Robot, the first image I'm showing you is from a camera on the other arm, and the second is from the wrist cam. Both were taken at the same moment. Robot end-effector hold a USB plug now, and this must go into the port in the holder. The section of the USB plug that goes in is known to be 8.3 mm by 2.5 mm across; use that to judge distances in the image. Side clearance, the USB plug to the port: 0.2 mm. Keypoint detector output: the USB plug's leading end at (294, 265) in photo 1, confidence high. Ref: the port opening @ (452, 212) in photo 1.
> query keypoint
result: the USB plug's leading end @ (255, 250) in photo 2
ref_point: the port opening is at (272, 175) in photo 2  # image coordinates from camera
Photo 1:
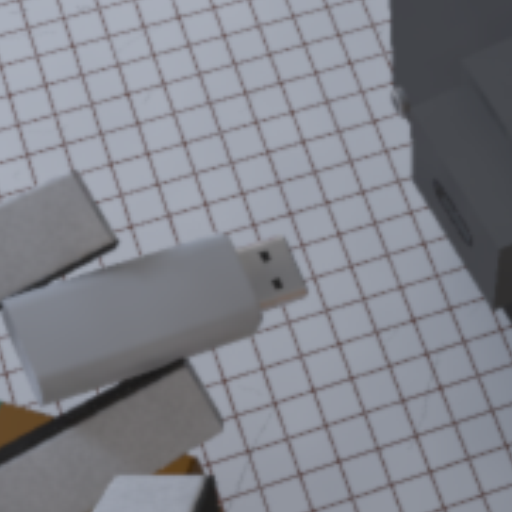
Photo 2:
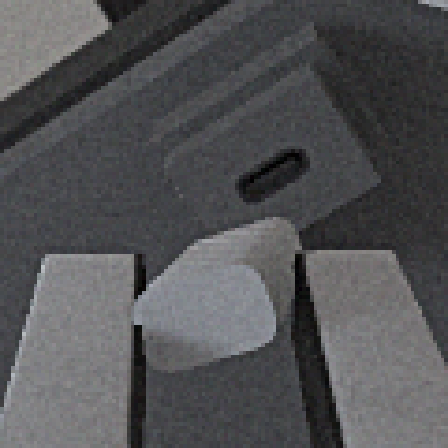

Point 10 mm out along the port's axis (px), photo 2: (272, 200)
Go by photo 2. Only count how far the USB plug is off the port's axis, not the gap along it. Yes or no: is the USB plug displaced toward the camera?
No
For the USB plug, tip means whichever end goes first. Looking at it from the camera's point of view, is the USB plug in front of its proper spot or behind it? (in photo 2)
behind
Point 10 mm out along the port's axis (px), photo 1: (379, 246)
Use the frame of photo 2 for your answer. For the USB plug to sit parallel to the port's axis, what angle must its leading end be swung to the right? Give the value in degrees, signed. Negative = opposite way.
-7.2
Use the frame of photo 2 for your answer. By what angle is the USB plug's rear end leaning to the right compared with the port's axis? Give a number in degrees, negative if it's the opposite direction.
-7.2
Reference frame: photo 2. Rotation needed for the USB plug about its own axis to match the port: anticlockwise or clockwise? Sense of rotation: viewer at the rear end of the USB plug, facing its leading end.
Anticlockwise
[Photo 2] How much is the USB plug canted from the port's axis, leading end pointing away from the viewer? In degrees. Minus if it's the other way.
10.3
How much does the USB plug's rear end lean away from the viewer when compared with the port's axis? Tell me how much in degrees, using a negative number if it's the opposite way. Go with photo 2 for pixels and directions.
-10.3
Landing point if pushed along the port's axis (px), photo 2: (256, 194)
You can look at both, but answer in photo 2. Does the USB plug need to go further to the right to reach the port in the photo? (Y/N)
Y
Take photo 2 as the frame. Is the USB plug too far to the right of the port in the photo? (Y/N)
N
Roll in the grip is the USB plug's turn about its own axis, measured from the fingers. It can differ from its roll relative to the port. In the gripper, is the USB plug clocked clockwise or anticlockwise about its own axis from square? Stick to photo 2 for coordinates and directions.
Anticlockwise
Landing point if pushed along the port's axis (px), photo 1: (441, 198)
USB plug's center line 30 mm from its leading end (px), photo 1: (50, 344)
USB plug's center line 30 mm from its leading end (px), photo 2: (209, 310)
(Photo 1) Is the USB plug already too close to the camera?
No
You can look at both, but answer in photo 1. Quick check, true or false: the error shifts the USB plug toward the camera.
False
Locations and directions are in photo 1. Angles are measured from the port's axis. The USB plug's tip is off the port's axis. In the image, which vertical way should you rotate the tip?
Up
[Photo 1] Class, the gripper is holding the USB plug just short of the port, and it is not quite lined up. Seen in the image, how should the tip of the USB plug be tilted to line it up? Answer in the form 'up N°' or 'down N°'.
up 6.2°
